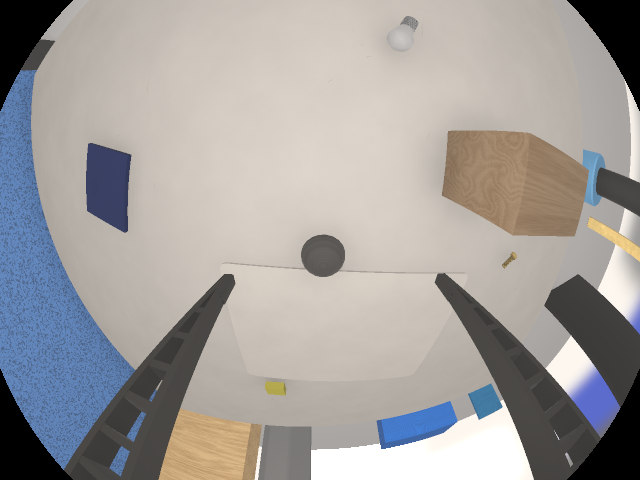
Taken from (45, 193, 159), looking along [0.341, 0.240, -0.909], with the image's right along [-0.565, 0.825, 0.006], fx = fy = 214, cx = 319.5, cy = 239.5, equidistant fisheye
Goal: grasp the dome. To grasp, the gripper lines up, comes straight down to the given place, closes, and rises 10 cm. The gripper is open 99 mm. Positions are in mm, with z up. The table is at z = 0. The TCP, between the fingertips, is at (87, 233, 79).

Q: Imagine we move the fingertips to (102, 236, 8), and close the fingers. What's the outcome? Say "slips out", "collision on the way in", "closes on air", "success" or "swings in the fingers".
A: slips out

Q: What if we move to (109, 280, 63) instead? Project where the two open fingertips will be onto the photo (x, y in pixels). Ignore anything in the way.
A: (297, 323) and (439, 315)

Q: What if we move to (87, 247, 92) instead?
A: (254, 311) and (460, 303)

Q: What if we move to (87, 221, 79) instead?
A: (213, 266) and (422, 267)

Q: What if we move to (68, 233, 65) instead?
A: (259, 236) and (447, 237)
